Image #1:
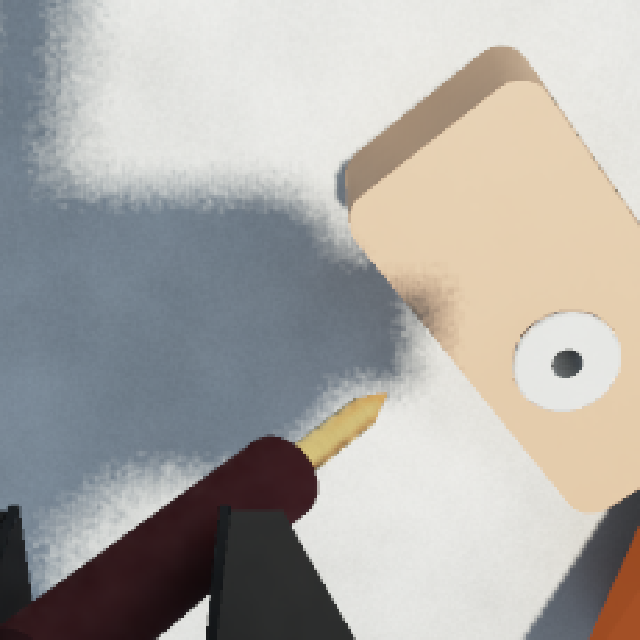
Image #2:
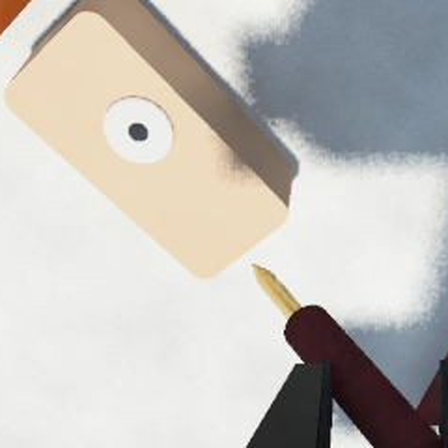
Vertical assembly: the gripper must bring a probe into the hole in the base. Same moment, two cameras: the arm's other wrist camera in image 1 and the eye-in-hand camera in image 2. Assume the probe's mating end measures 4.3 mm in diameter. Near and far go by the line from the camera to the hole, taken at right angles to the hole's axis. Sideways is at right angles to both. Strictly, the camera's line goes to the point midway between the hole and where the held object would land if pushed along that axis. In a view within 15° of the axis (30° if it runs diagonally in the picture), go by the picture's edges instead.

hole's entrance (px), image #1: (567, 363)
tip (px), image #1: (384, 395)
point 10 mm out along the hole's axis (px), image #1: (577, 391)
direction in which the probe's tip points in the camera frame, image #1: [0.50, -0.45, 0.73]
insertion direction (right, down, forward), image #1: [0.00, -0.54, 0.84]
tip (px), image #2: (253, 264)
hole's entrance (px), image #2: (138, 132)
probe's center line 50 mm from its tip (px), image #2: (363, 393)
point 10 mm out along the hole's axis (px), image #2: (129, 151)
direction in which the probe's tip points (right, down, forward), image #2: [-0.50, -0.59, 0.64]
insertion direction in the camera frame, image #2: [0.01, -0.67, 0.74]
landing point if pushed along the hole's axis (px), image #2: (269, 180)
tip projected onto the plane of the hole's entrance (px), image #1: (372, 285)

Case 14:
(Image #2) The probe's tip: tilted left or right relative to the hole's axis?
left

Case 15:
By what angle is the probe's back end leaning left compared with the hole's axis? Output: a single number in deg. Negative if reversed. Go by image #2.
-28

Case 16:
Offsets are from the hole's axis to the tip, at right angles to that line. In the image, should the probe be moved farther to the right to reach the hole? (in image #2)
No

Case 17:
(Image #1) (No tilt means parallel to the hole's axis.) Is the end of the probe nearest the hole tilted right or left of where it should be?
right

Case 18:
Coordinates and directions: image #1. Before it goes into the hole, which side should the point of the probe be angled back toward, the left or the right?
It should be angled back toward the left.

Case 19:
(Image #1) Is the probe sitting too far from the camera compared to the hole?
No
